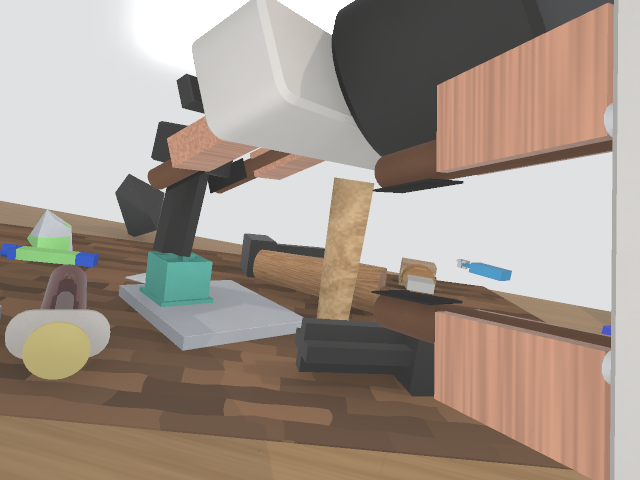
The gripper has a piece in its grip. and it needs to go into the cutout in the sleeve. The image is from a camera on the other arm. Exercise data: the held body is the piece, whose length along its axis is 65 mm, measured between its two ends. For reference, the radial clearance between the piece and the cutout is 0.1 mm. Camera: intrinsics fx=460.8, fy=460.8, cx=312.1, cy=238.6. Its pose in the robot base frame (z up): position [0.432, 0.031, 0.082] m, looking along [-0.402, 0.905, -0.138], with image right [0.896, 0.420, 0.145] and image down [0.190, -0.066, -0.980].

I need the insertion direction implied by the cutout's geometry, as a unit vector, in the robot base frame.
[0.00, 0.00, -1.00]
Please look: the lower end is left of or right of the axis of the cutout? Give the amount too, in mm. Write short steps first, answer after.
Lower end at (171, 251), cutout at (180, 256)
Gap along the axis ≈ 2.7 mm
Pushed straight in, it lands at (171, 256)
Its miss has a component of 9.1 px left
Scale that way ≈ 1.95 px/mm
Offset = 9.1 / 1.95 = 4.7 mm
So: 4.7 mm left
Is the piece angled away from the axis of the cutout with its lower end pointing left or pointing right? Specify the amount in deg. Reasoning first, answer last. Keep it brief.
Lower end at (171, 251)
30 mm back along its center line: (184, 196)
If it were straight, that would be at (177, 195)
The difference has a component of 6.8 px right
At about 2.0 px/mm, that's 6.8 / 2.0 = 3.4 mm
Its back end leans asin(3.4 / 30) = 7° that way, so its lower end points left
So: 7° left
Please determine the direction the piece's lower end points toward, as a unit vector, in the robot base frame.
[-0.06, -0.10, -0.99]
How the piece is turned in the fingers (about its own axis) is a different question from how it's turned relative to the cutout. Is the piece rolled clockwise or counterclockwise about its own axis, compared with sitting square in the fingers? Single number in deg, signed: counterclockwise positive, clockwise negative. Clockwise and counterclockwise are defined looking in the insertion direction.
+5
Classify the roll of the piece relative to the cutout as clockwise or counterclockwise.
counterclockwise
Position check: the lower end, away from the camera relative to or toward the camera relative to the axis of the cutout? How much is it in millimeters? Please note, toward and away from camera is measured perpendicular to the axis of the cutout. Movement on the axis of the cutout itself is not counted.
Unclear from this view: probably between 7.0 mm toward and 4.0 mm away. I'd look again from closer, or from another side.
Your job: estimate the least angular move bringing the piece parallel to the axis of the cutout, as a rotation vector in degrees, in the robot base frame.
[6, -4, 0]
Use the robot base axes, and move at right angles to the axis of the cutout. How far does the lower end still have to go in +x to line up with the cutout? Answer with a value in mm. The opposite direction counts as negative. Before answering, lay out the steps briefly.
Move right ≈ 4.7 mm, along [0.76, 0.65, 0.00]
Move away from the camera ≈ 2.1 mm, along [-0.65, 0.76, 0.00]
x: 4.7 × 0.76 + 2.1 × -0.65 = 2.2 mm
So: +2.2
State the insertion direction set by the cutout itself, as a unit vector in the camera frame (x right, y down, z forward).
[-0.15, 0.98, 0.14]
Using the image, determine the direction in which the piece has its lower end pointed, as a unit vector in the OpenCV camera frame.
[-0.24, 0.97, 0.07]
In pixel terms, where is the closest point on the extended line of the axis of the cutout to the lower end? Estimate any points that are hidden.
(180, 251)
